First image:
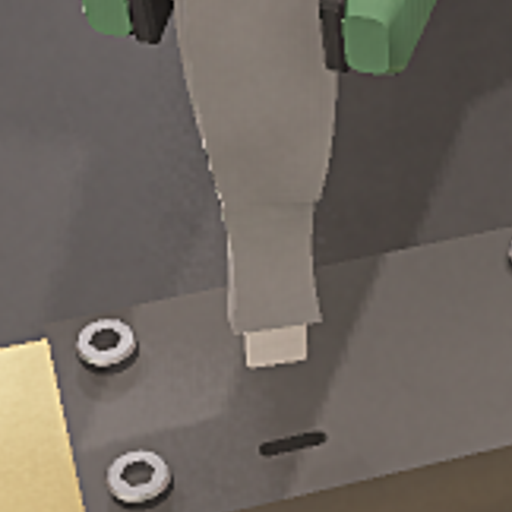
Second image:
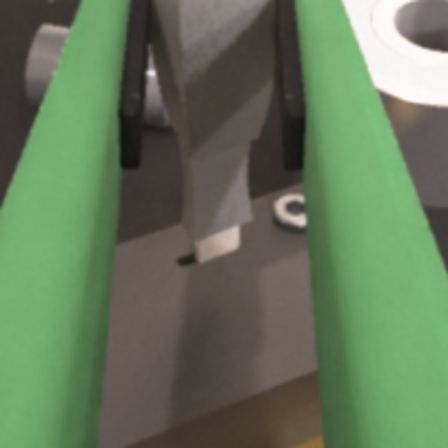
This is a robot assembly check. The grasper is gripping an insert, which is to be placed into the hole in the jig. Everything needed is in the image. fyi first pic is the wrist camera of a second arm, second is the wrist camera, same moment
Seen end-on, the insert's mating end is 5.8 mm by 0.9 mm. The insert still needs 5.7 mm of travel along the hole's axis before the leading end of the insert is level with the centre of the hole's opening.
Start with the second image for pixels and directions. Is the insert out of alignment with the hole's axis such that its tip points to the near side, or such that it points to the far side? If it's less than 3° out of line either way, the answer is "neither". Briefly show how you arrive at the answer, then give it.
Tip at (217, 252)
30 mm back along its center line: (212, 69)
If it were straight, that would be at (225, 54)
The difference has a component of 14.3 px to the near side
At about 5.5 px/mm, that's 14.3 / 5.5 = 2.6 mm
Its rear end leans asin(2.6 / 30) = 5° that way, so its tip points to the far side
Answer: far side
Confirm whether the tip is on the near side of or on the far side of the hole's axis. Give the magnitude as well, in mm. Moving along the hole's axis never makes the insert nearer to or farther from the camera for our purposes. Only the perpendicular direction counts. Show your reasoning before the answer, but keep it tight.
The second image: tip at (217, 252), hole at (200, 255)
The first image: tip at (277, 360), hole at (293, 443)
Let g be the gap along the axis, d the offset away from the second image's camera, and s the offset to the right in the second image
s ≈ 2.2 mm
In the second image it looks 0.4 mm out along the axis: 0.7 g + 0.71 d - 0.01 s = 0.4
In the first image it looks 7.9 mm out along the axis: 0.64 g - 0.71 d + 0.29 s = 7.9
Solving: g = 5.7 mm, d = -5.1 mm
Answer: near side, 5.1 mm
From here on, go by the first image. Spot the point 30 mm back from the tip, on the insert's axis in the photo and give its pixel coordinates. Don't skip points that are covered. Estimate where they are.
(258, 88)
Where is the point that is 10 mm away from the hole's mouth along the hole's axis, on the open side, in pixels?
(281, 373)
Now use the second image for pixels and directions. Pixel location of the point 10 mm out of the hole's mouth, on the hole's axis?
(201, 197)
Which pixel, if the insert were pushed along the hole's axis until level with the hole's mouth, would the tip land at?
(216, 286)
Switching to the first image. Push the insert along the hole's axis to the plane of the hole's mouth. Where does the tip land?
(284, 399)
